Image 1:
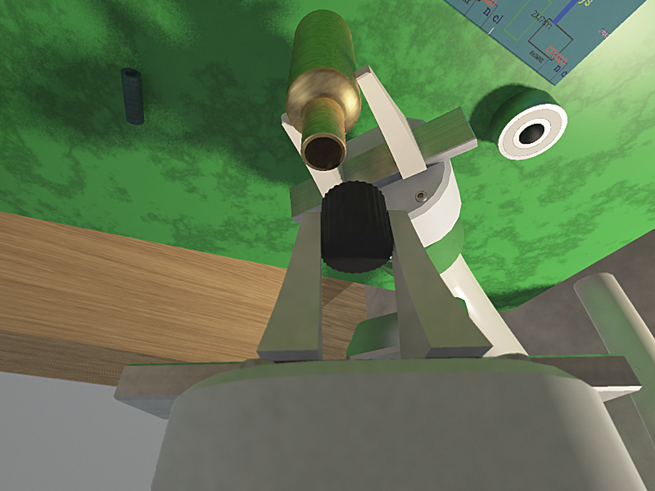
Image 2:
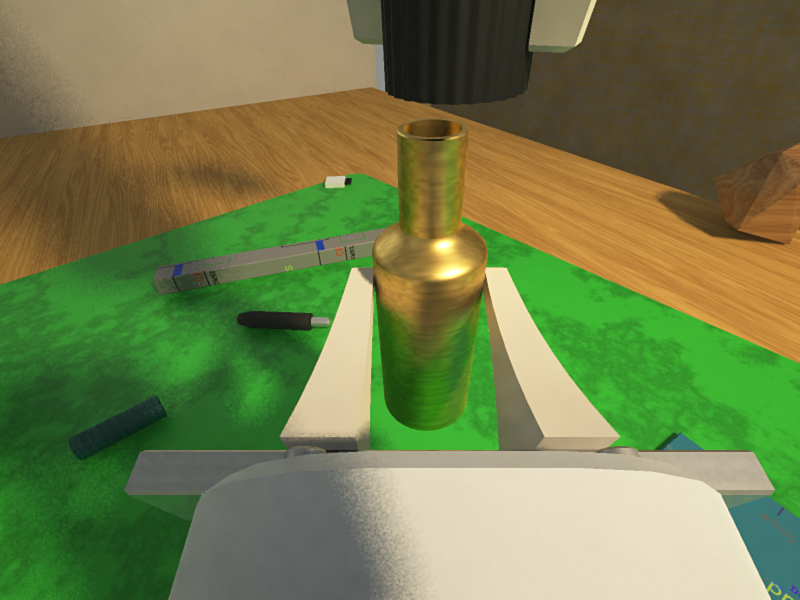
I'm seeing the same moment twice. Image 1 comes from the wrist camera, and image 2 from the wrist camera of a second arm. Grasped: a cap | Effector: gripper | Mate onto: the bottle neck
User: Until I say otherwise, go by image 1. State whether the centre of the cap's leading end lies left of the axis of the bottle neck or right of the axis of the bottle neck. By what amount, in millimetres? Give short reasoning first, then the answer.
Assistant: Leading end at (353, 205), bottle neck at (323, 153)
Gap along the axis ≈ 9.2 mm
Pushed straight on, it lands at (351, 184)
Its miss has a component of 26.3 px right
Scale that way ≈ 3.33 px/mm
Offset = 26.3 / 3.33 = 7.9 mm
So: 7.9 mm right
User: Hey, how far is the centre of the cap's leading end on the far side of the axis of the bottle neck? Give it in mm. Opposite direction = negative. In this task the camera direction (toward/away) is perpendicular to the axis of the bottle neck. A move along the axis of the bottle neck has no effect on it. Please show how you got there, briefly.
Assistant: Image 1: leading end at (353, 205), bottle neck at (323, 153)
Image 2: leading end at (454, 87), bottle neck at (432, 127)
Let g be the gap along the axis, d the offset away from image 1's camera, and s the offset to the right in image 1
s ≈ 7.9 mm
In image 1 it looks 14.8 mm out along the axis: 0.59 g + 0.81 d - 0.06 s = 14.8
In image 2 it looks 5.0 mm out along the axis: 0.96 g - 0.25 d - 0.1 s = 5.0
Solving: g = 9.2 mm, d = 12.2 mm
So: 12.2
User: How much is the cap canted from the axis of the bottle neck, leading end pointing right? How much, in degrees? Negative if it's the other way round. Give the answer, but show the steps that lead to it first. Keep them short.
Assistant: Leading end at (353, 205)
10 mm back along its center line: (354, 230)
If it were straight, that would be at (355, 230)
The difference has a component of 0.2 px left
At about 3.61 px/mm, that's 0.2 / 3.61 = 0.1 mm
Its tail end leans asin(0.1 / 10) = 1° that way, so its leading end points right
So: 1
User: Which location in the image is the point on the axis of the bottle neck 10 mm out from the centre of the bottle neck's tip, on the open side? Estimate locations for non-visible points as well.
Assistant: (323, 176)
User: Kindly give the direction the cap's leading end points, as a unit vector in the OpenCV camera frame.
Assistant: [0.00, -0.79, 0.61]
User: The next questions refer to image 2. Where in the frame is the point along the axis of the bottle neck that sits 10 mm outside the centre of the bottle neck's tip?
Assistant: (434, 63)
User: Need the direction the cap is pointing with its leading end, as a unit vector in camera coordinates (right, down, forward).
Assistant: [0.03, 0.77, 0.64]
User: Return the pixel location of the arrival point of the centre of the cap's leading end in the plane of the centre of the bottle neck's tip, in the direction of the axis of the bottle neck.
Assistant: (450, 156)
